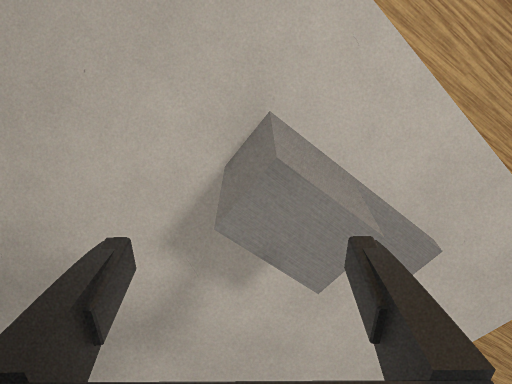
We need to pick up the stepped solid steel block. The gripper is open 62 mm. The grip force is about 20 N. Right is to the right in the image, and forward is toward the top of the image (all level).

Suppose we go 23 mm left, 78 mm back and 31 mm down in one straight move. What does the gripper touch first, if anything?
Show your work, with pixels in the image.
Path of the gripper's tip: (240, 253) to (196, 344)
Height above the table: 100 mm to 68 mm
Nothing is in the way.
Answer: Nothing
